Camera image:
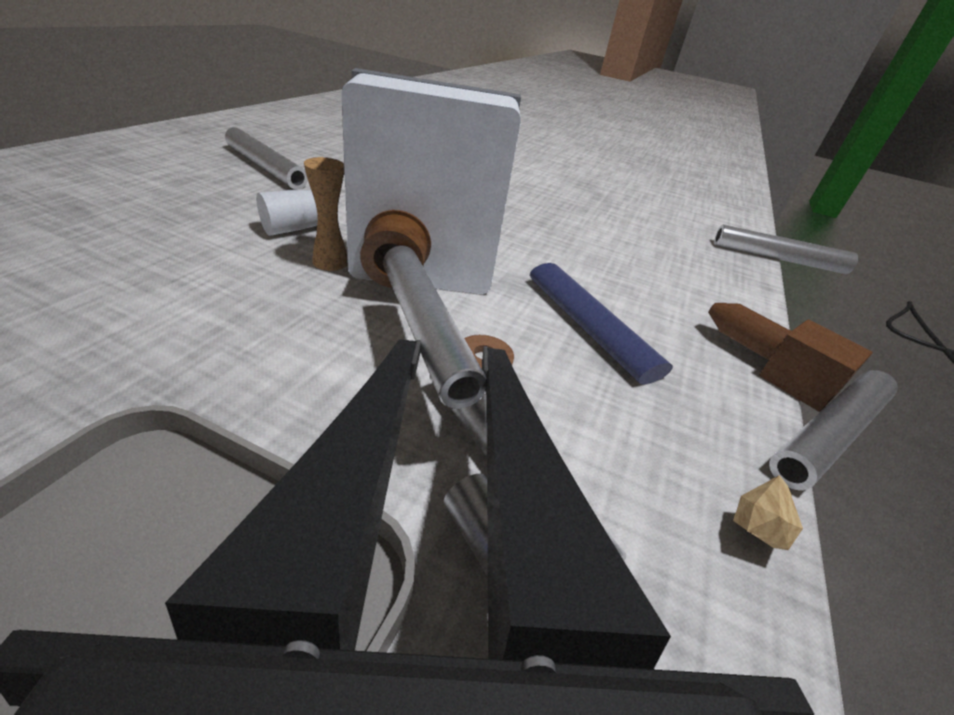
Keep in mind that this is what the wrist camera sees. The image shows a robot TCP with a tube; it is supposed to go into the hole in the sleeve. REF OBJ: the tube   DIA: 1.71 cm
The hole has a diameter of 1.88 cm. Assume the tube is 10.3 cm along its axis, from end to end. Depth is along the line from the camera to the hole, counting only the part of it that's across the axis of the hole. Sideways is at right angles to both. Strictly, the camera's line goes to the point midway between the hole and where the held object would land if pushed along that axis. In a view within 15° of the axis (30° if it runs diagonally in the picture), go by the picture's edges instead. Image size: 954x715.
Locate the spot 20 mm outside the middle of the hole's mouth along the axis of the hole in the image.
(385, 280)
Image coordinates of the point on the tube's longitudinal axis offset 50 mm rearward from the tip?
(425, 311)
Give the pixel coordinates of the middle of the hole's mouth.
(391, 260)
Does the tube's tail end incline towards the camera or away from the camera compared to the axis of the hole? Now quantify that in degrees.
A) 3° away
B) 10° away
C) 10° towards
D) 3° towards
C
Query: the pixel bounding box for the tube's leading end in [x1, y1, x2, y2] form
[383, 245, 417, 277]
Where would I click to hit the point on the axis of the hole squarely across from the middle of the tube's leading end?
(390, 265)
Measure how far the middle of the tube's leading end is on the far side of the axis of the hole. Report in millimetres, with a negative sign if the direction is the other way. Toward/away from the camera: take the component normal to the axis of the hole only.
-4
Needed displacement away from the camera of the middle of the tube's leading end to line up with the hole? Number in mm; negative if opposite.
4
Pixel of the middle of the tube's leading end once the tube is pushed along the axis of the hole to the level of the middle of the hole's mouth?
(402, 256)
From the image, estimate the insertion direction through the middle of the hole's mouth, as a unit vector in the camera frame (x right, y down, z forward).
[0.02, -0.63, 0.78]
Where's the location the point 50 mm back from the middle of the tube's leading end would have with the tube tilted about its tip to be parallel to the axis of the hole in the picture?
(383, 319)
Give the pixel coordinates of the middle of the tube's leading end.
(400, 262)
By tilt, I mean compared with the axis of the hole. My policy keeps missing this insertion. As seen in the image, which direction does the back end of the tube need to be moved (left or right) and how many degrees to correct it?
Left, 18 degrees
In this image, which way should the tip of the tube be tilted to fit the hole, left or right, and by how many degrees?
Right, 18 degrees
